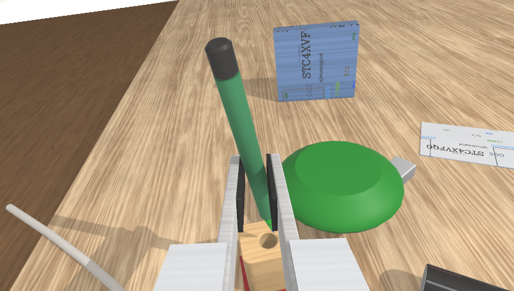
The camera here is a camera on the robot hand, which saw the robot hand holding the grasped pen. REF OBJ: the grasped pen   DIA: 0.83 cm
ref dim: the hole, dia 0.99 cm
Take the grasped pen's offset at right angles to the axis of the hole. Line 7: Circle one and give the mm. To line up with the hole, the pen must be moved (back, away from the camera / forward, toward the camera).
Back, away from the camera, 2 mm
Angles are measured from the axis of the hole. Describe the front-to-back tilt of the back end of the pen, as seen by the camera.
Leaning toward the camera
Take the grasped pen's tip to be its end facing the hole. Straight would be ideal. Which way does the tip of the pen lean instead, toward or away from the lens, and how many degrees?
Away from the lens, 4°
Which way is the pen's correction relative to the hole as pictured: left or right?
Left
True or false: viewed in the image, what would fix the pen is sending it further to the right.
False
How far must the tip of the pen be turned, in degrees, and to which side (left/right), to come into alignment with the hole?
5 degrees, left
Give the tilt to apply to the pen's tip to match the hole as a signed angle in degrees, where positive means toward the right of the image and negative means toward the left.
-5°
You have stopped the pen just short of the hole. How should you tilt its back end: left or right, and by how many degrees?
Right, 5°
